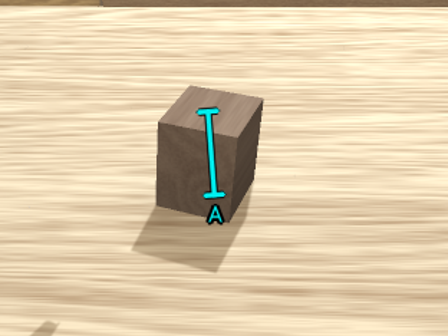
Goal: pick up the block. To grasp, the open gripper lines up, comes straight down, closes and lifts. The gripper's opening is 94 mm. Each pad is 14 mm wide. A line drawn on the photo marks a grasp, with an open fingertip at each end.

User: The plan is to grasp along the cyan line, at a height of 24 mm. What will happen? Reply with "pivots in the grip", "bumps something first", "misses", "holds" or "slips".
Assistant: holds
